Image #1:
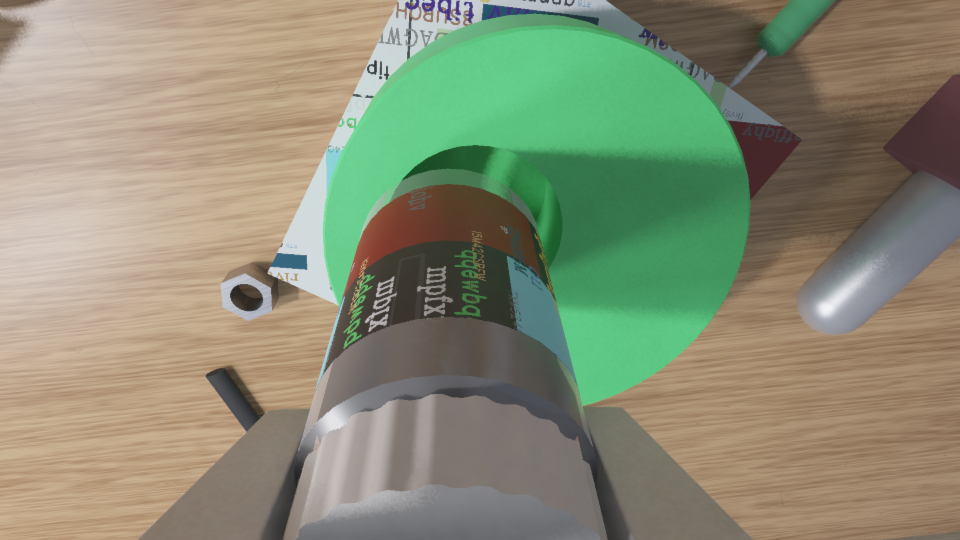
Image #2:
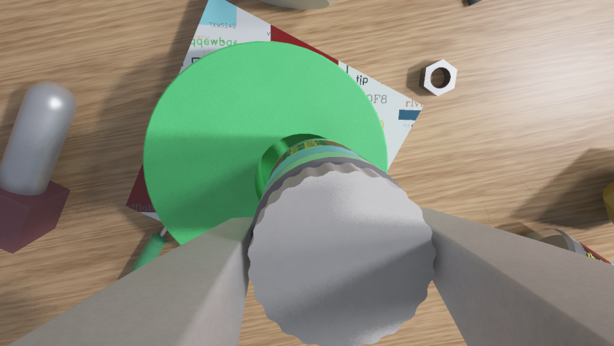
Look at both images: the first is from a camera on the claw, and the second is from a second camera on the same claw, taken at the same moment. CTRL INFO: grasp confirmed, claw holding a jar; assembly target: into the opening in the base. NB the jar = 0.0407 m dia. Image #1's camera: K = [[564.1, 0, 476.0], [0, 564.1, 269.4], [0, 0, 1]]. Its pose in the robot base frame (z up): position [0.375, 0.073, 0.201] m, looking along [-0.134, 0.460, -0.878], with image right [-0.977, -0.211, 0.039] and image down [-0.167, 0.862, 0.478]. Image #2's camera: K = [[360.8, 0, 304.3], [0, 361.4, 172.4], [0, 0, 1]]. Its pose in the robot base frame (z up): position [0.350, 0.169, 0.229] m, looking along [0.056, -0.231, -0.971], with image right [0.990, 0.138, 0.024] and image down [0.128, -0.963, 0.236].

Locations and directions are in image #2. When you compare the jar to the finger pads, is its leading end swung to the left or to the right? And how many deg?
0 degrees
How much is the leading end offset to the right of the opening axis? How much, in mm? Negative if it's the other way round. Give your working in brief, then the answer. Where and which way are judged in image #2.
Leading end at (318, 187), opening at (304, 182)
Gap along the axis ≈ 8.7 mm
Pushed straight in, it lands at (316, 181)
Its miss has a component of 12.9 px to the right
Scale that way ≈ 2.28 px/mm
Offset = 12.9 / 2.28 = 5.7 mm
Final answer: 5.7
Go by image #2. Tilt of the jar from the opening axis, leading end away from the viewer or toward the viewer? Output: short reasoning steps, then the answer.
If it were straight, the jar would be seen about 16° from end-on
It's seen about 12° from end-on
Its back end leans 16 - 12 = 4° toward the viewer, so its leading end points away from the viewer
Final answer: Away
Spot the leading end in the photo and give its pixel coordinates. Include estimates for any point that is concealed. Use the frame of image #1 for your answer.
(451, 248)
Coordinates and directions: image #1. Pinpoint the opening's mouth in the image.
(474, 232)
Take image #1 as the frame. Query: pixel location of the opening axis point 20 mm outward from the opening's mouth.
(477, 271)
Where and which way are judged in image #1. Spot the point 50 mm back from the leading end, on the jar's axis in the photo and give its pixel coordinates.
(448, 411)
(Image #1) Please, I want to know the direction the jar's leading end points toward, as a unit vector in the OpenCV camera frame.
[-0.03, -0.54, 0.84]
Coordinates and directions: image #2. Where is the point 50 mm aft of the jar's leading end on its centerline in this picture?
(329, 223)
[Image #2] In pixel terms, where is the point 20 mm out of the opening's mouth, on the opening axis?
(305, 196)
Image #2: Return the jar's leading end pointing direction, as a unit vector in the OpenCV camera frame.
[-0.03, -0.16, 0.99]
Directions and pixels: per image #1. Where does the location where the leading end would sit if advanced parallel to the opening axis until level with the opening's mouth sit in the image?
(451, 232)
